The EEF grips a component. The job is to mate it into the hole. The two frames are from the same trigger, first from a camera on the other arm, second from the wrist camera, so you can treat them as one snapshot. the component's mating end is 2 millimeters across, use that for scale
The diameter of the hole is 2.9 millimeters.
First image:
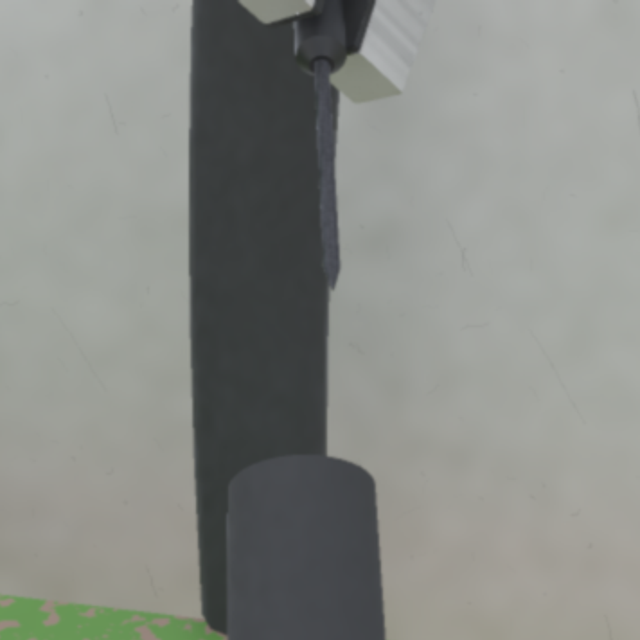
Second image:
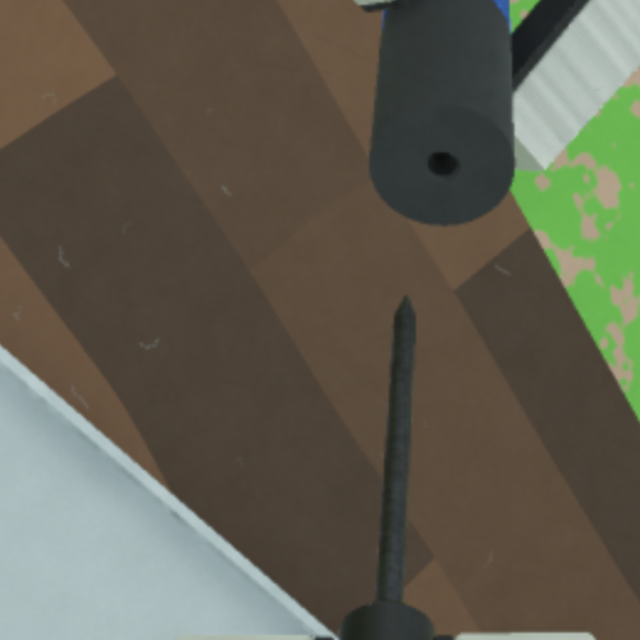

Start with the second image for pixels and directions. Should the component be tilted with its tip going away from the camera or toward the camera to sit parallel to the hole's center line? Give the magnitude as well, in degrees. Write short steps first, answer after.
If it were straight, the component would be seen about 39° from end-on
It's seen about 39° from end-on
Its back end leans 39 - 39 = 0°
Answer: 0°

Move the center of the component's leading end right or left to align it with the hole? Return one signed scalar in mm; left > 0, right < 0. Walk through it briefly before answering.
Tip at (406, 296), hole at (442, 166)
Gap along the axis ≈ 25.3 mm
Pushed straight in, it lands at (415, 140)
Its miss has a component of 28.1 px left
Scale that way ≈ 9.85 px/mm
Offset = 28.1 / 9.85 = 2.9 mm
Answer: -2.9

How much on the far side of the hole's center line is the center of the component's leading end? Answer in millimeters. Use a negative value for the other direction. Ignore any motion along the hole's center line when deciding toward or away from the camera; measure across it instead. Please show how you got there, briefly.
The second image: tip at (406, 296), hole at (442, 166)
The first image: tip at (333, 289), hole at (302, 490)
Let g be the gap along the axis, d the offset away from the second image's camera, and s the offset to the right in the second image
s ≈ -2.9 mm
In the second image it looks 11.5 mm out along the axis: 0.56 g + 0.83 d + 0.01 s = 11.5
In the first image it looks 22.5 mm out along the axis: 0.89 g - 0.32 d + 0.33 s = 22.5
Solving: g = 25.2 mm, d = -3.1 mm
Answer: -3.1
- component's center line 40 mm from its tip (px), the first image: (320, 43)
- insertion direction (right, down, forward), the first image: [0.06, 0.86, -0.50]
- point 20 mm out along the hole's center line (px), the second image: (438, 287)
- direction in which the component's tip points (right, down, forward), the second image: [-0.03, -0.62, 0.78]
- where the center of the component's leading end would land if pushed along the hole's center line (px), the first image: (343, 488)

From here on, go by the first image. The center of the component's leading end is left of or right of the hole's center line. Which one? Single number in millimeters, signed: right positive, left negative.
+4.1

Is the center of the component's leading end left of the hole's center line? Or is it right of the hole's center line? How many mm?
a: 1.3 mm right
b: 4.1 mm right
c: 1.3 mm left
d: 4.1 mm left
b
